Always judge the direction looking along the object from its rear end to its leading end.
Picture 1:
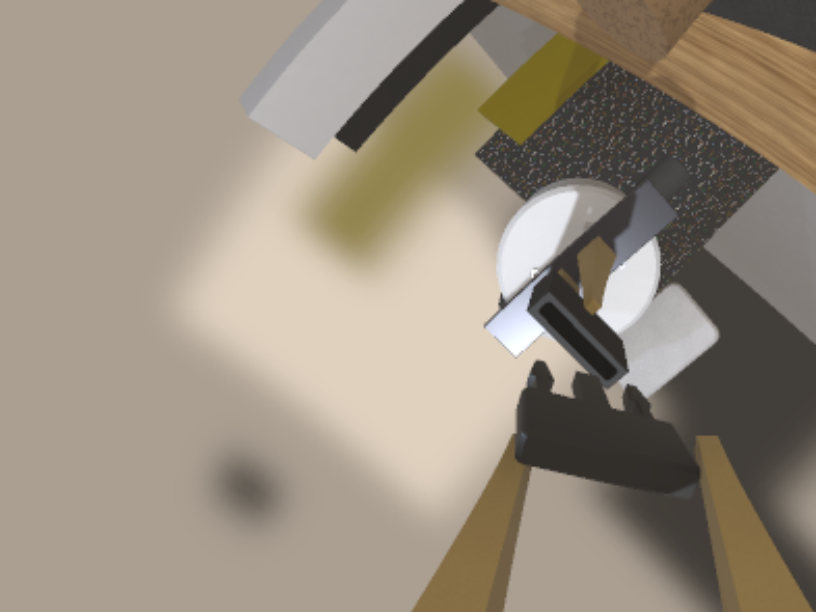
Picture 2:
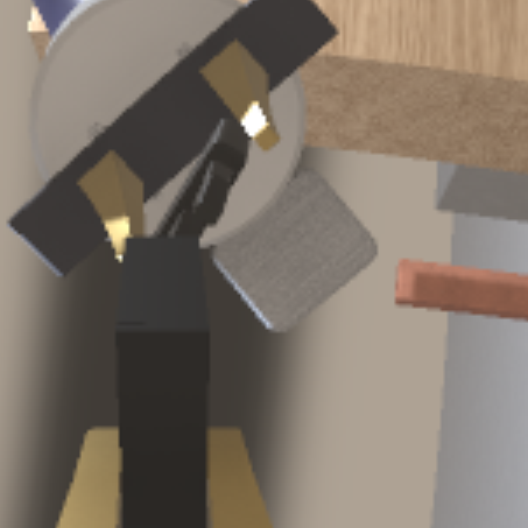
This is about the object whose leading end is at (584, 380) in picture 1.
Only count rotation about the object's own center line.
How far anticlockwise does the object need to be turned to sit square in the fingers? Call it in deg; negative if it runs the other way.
17.8
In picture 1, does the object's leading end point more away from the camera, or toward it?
away
